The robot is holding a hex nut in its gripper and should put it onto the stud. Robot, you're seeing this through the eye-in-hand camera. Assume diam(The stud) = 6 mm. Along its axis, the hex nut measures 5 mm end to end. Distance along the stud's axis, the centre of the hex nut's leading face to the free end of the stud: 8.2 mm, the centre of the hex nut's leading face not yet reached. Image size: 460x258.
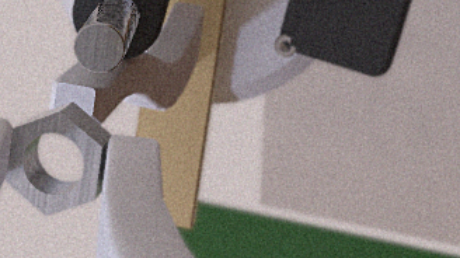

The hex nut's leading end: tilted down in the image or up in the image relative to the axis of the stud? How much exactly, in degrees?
down, 2°
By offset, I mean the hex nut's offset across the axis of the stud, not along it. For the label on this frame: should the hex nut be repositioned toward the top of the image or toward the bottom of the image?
Top
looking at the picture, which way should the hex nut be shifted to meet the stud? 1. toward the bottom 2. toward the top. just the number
2
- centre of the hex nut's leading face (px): [66, 151]
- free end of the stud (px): [99, 48]
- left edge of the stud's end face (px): [73, 47]
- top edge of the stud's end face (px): [99, 22]
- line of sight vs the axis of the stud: 12°
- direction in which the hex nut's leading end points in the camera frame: [0.22, -0.08, 0.97]
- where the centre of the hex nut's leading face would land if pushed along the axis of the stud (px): [76, 131]
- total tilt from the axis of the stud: 8°
